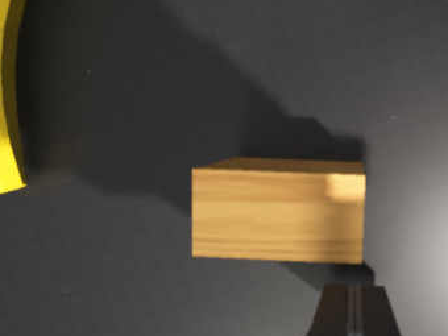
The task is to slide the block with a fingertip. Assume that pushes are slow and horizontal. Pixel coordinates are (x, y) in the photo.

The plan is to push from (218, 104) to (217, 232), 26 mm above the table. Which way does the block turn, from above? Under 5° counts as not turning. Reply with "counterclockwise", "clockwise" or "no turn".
counterclockwise
